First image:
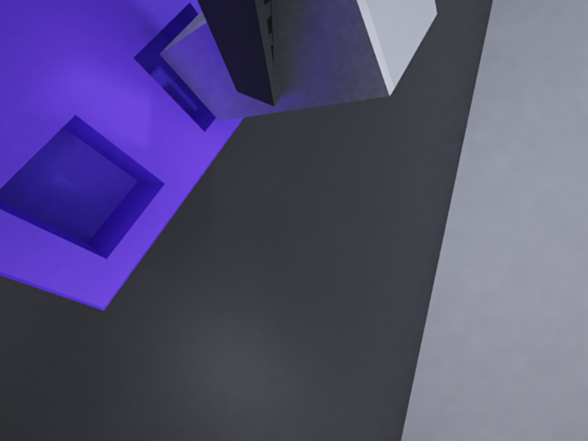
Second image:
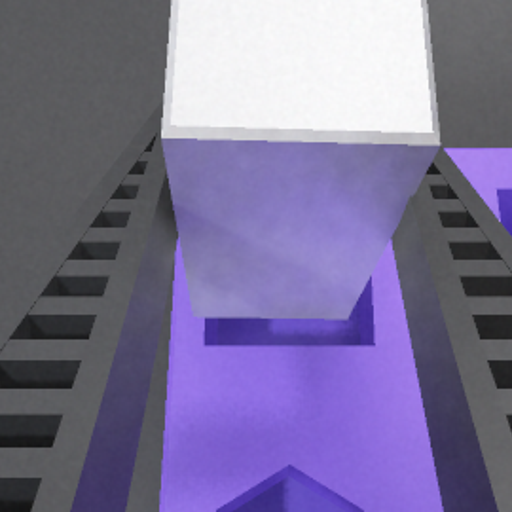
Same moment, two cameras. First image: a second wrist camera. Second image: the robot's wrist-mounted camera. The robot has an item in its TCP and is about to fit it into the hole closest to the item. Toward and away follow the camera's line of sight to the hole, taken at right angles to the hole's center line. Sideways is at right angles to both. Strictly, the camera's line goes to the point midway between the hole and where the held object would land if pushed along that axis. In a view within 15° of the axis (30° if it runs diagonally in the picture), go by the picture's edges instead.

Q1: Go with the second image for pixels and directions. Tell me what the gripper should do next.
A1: Tilt the item's rear end 3° left, pivoting on its tip. Move the item 0.4 cm right and 0.2 cm to the near side. Then guide it straight in.
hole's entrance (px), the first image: [197, 70]
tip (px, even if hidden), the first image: [213, 65]
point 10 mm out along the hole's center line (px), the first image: [209, 64]
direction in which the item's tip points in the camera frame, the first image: [-0.70, -0.18, 0.69]
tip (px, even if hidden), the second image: [270, 246]
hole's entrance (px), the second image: [289, 264]
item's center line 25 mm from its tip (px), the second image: [276, 202]
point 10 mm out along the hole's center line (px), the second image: [289, 249]
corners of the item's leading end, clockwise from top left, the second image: [205, 181], [337, 184], [341, 315], [198, 313]
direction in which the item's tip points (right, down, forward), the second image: [-0.06, 0.44, 0.90]
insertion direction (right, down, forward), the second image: [0.00, 0.44, 0.90]
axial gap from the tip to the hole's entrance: 0.6 cm
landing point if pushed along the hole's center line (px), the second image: [271, 255]
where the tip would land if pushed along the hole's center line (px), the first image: [206, 68]
